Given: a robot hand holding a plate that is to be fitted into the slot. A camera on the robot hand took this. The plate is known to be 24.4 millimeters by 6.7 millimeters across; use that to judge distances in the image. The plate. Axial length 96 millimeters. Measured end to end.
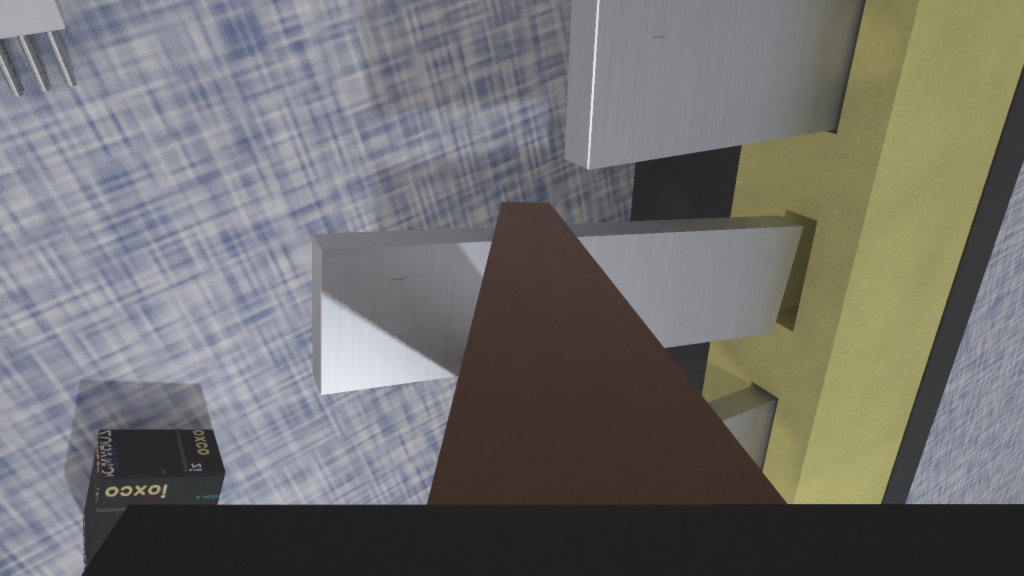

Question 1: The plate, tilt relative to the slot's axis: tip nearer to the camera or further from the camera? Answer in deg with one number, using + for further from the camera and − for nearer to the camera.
0
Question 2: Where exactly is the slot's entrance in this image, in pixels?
(789, 271)
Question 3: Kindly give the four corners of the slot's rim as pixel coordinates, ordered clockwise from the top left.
(785, 208), (817, 221), (793, 331), (764, 316)
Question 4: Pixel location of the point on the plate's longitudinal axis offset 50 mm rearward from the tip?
(573, 293)
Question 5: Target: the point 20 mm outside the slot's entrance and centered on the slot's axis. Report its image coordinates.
(721, 291)
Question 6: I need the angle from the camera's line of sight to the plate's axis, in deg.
44°
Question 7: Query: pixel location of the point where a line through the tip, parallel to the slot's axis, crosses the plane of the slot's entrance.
(788, 271)
